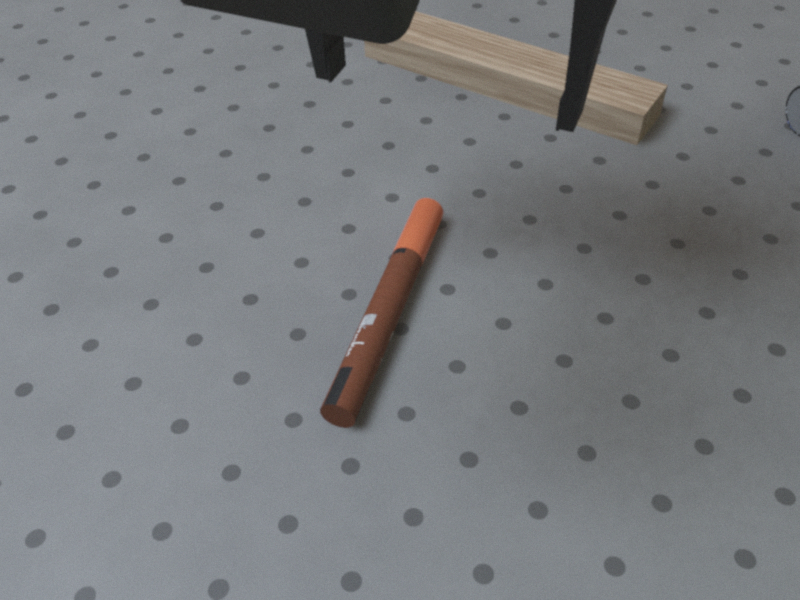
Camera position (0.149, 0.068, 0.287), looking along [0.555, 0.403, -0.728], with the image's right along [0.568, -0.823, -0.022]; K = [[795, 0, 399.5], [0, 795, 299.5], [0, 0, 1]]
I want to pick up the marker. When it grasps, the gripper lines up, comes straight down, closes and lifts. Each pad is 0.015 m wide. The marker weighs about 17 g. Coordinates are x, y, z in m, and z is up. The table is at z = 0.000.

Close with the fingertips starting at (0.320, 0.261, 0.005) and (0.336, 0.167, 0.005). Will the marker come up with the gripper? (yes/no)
yes
